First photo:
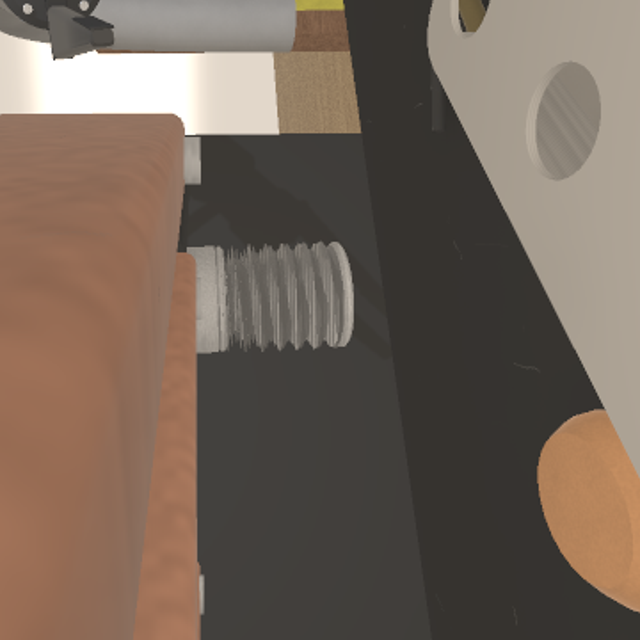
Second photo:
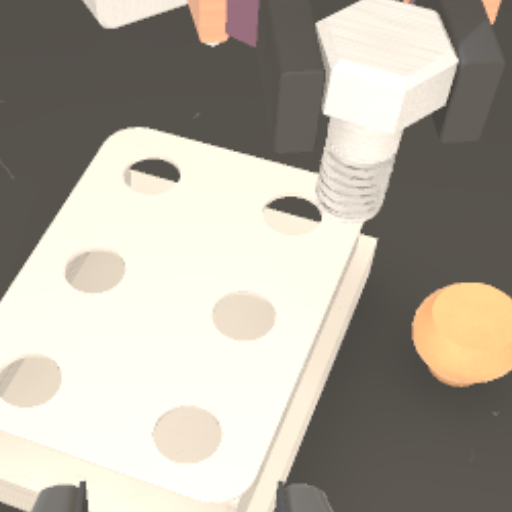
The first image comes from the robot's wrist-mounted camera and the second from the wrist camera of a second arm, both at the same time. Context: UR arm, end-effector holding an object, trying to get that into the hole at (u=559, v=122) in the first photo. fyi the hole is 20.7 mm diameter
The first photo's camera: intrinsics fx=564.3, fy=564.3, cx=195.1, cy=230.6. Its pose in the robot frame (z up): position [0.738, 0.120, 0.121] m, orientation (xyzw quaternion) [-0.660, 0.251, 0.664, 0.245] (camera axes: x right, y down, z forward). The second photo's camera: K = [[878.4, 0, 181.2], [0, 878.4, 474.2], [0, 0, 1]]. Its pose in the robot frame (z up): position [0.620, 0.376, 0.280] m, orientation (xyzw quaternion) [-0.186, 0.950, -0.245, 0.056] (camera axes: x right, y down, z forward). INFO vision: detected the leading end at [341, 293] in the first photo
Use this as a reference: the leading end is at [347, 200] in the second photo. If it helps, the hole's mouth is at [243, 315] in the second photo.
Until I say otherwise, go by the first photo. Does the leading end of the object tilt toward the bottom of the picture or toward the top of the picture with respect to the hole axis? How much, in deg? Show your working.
Leading end at [341, 293]
20 mm back along its center line: [232, 298]
If it were straight, that would be at [232, 294]
The difference has a component of 3.5 px toward the bottom of the picture
At about 5.39 px/mm, that's 3.5 / 5.39 = 0.6 mm
Its rear end leans asin(0.6 / 20) = 2° that way, so its leading end points toward the top of the picture
Answer: 2° up
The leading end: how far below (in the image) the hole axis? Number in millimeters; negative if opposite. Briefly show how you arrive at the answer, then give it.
Leading end at [341, 293], hole at [559, 122]
Gap along the axis ≈ 38.4 mm
Pushed straight in, it lands at [549, 291]
Its miss has a component of 169.5 px toward the bottom of the picture
Scale that way ≈ 5.52 px/mm
Offset = 169.5 / 5.52 = 30.7 mm
Answer: 30.7
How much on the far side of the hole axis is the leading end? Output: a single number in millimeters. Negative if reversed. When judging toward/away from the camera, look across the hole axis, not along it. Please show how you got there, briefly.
The first photo: leading end at [341, 293], hole at [559, 122]
The second photo: leading end at [347, 200], hole at [243, 315]
Let g be the gap along the axis, d the offset away from the first photo's camera, and s the offset downward in the first photo
s ≈ 30.7 mm
In the first photo it looks 31.2 mm out along the axis: 0.85 g + 0.53 d - 0.08 s = 31.2
In the second photo it looks 34.7 mm out along the axis: 0.63 g - 0.67 d + 0.38 s = 34.7
Solving: g = 38.5 mm, d = 1.8 mm
Answer: 1.8
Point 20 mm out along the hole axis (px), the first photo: [447, 123]
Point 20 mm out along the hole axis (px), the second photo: [246, 273]
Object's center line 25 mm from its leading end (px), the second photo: [365, 129]
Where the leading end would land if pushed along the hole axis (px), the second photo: [330, 289]
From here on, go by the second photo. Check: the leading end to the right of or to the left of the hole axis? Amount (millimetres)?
26.7 mm right
